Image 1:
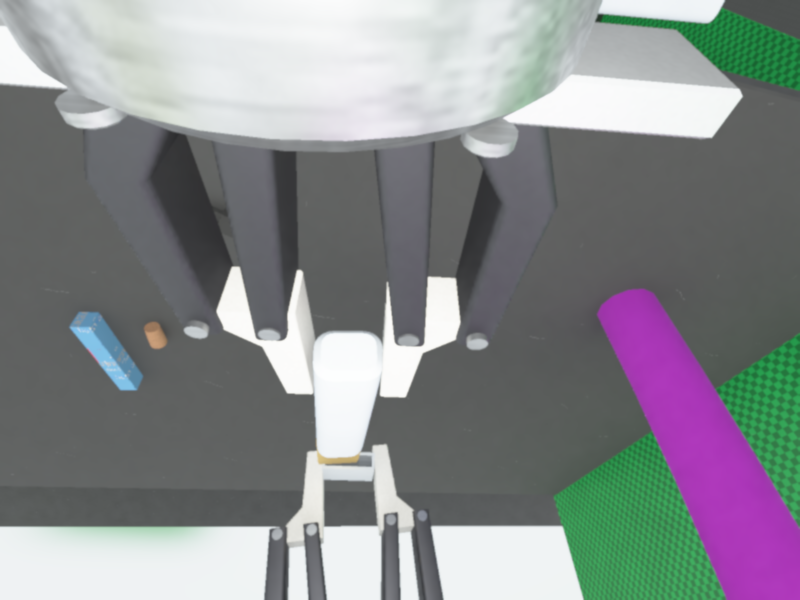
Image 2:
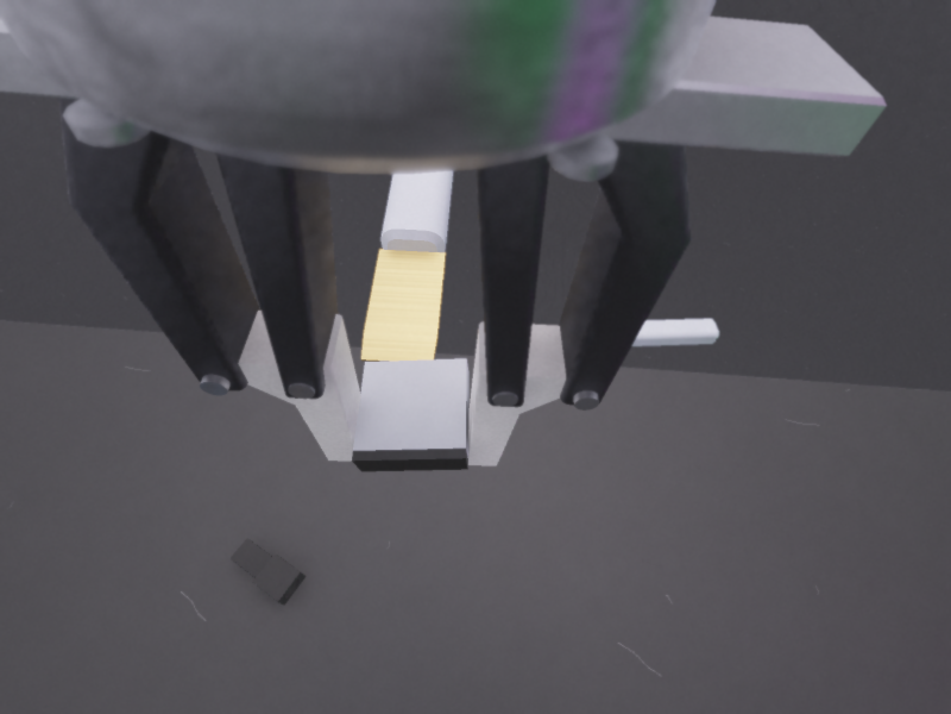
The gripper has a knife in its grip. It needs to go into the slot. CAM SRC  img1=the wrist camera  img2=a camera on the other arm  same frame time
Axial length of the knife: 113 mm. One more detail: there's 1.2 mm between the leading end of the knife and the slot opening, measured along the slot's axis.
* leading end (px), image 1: [337, 462]
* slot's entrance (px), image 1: [348, 460]
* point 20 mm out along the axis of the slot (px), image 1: [349, 448]
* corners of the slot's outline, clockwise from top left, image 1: [326, 453], [372, 455], [371, 467], [324, 465]
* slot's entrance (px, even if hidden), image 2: [418, 368]
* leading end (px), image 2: [397, 362]
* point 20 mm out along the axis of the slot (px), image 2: [422, 305]
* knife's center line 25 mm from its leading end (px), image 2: [408, 284]
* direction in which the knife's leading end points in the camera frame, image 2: [-0.04, 0.86, -0.50]
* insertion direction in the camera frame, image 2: [0.00, 0.86, -0.51]
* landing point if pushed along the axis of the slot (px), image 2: [396, 366]
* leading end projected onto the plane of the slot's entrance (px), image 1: [337, 463]

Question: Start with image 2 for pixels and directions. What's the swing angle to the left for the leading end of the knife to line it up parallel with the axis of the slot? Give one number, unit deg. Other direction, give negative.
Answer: -2.3

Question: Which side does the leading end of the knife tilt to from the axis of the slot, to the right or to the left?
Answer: left

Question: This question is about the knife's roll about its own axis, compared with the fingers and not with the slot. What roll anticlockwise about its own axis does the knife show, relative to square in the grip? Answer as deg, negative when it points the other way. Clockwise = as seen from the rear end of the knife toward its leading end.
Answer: +5.3

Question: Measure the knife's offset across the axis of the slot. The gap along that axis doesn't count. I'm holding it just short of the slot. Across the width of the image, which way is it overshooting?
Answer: To the left.

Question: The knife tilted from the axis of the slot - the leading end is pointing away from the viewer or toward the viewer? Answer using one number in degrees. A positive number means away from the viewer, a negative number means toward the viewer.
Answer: +1.0

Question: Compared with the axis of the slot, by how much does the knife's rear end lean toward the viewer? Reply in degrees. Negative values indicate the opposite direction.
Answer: +1.0

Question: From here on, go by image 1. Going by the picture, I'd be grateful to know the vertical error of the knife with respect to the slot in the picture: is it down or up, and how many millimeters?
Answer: Down, 1 mm

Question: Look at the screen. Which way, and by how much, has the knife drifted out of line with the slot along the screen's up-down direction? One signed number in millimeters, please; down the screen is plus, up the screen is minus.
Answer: +1 mm
